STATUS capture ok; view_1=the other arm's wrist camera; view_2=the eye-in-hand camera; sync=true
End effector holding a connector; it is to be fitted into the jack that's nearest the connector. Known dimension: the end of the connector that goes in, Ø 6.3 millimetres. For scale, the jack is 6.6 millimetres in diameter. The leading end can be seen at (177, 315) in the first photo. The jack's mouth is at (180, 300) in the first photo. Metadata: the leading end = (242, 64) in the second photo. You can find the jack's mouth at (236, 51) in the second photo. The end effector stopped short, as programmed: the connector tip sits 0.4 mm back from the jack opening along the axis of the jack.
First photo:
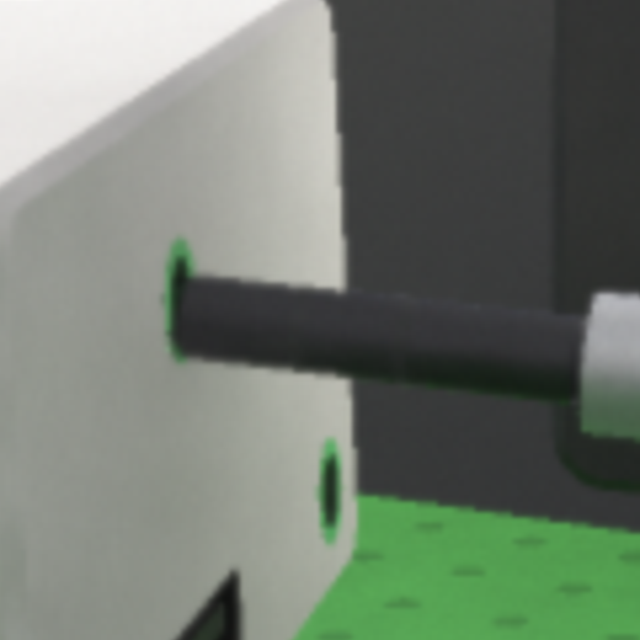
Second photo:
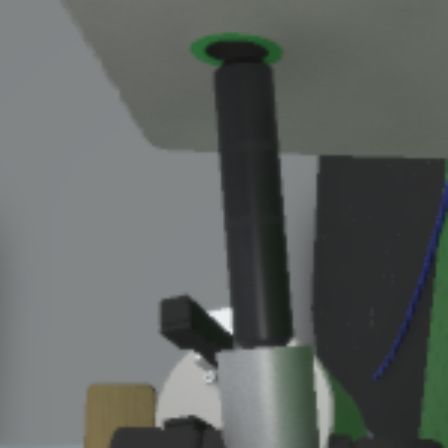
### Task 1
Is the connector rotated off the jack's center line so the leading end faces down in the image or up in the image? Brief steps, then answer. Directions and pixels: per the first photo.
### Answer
Leading end at (177, 315)
30 mm back along its center line: (591, 362)
If it were straight, that would be at (592, 316)
The difference has a component of 46.5 px down in the image
At about 14.17 px/mm, that's 46.5 / 14.17 = 3.3 mm
Its tail end leans asin(3.3 / 30) = 6° that way, so its leading end points up in the image
Answer: up
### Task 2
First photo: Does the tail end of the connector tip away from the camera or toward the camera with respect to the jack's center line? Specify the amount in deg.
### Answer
away, 1 degree
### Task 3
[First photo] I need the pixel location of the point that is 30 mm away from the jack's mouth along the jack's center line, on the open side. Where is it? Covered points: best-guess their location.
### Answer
(591, 301)
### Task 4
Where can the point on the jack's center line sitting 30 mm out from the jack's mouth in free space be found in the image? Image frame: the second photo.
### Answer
(225, 344)
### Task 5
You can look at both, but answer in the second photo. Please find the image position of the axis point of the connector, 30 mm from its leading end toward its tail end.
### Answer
(264, 348)
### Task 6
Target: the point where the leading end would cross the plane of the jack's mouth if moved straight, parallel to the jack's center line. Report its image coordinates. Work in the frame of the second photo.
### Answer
(242, 60)
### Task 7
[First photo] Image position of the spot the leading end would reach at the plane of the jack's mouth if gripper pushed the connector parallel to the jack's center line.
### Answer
(172, 314)
